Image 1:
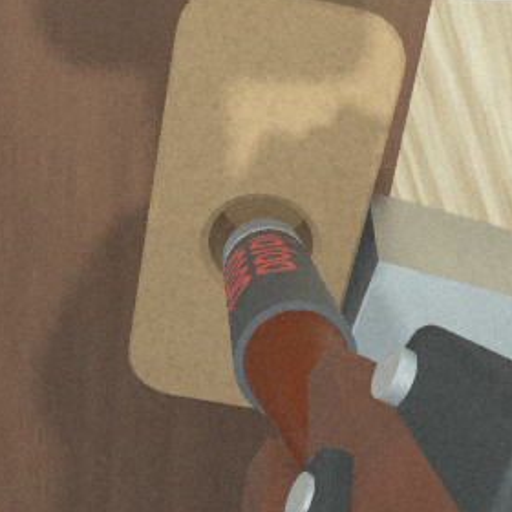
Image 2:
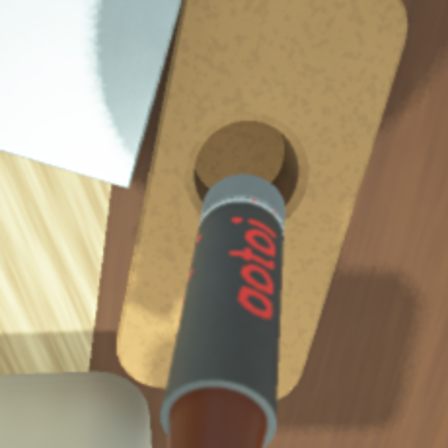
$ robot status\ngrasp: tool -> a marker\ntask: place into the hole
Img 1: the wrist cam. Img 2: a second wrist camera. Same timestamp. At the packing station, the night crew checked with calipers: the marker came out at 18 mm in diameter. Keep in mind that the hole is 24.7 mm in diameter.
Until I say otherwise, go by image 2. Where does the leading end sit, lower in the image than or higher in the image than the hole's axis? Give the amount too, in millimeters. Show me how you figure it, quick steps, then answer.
Leading end at [244, 208], hole at [247, 176]
Gap along the axis ≈ 12.2 mm
Pushed straight in, it lands at [239, 195]
Its miss has a component of 19.0 px toward the bottom of the picture
Scale that way ≈ 4.24 px/mm
Offset = 19.0 / 4.24 = 4.5 mm
Answer: Lower, 4.5 mm

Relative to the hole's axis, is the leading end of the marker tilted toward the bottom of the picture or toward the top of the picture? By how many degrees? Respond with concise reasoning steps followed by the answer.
Leading end at [244, 208]
50 mm back along its center line: [225, 363]
If it were straight, that would be at [269, 292]
The difference has a component of 77.8 px toward the bottom of the picture
At about 5.6 px/mm, that's 77.8 / 5.6 = 13.9 mm
Its back end leans asin(13.9 / 50) = 16° that way, so its leading end points toward the top of the picture
Answer: Up, 16 degrees

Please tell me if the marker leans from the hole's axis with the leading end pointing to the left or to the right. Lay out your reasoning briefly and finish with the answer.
Leading end at [244, 208]
50 mm back along its center line: [225, 363]
If it were straight, that would be at [269, 292]
The difference has a component of 39.8 px to the left
At about 6.13 px/mm, that's 39.8 / 6.13 = 6.5 mm
Its back end leans asin(6.5 / 50) = 7° that way, so its leading end points to the right
Answer: Right
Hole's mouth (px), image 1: [260, 248]
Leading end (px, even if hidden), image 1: [263, 258]
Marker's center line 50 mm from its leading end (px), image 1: [287, 332]
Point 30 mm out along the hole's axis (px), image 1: [252, 322]
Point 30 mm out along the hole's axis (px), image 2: [259, 210]
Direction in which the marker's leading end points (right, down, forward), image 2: [0.13, -0.64, 0.76]
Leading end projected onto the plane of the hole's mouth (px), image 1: [266, 231]

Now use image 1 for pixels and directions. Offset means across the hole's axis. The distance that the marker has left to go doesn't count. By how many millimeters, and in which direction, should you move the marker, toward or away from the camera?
4.6 mm away from the camera
